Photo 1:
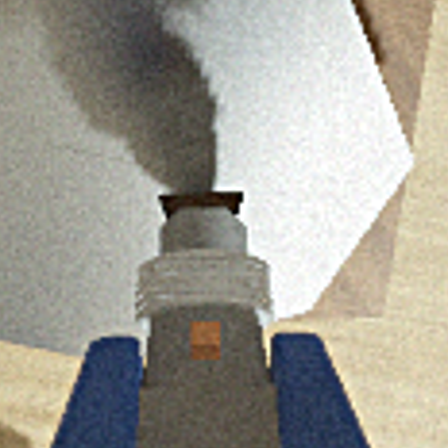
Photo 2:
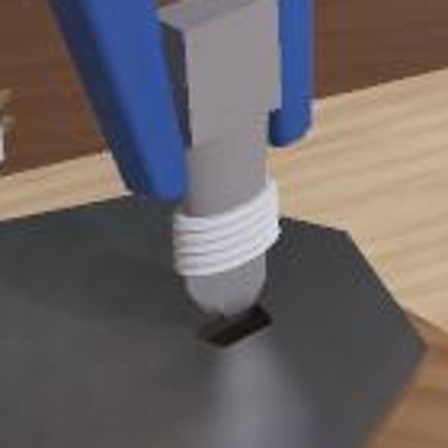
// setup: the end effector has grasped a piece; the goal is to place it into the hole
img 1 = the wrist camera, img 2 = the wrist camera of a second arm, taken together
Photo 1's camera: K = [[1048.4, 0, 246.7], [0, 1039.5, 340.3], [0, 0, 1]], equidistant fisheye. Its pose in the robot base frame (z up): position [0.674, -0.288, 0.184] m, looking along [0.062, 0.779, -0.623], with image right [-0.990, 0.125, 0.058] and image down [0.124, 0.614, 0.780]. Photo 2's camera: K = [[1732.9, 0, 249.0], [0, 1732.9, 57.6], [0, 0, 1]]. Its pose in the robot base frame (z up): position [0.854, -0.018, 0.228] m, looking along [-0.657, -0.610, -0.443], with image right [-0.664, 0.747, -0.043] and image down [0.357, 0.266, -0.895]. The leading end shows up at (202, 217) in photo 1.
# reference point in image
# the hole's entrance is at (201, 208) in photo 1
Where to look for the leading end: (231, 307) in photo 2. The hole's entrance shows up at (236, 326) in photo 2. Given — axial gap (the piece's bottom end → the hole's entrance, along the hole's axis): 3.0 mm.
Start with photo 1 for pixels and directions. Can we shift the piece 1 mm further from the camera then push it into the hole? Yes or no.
Yes. It's already straight, so go ahead.
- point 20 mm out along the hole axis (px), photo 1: (205, 305)
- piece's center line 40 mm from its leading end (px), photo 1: (208, 438)
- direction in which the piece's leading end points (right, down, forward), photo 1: [-0.04, -0.79, 0.61]
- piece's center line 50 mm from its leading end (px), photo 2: (213, 26)
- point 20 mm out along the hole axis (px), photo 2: (230, 219)
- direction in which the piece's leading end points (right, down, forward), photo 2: [0.05, 0.89, 0.46]
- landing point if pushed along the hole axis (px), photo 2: (232, 323)
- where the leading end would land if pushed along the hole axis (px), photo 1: (202, 203)
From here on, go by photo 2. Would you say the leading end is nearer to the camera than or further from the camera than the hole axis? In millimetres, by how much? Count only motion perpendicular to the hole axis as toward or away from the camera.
further, 1 mm
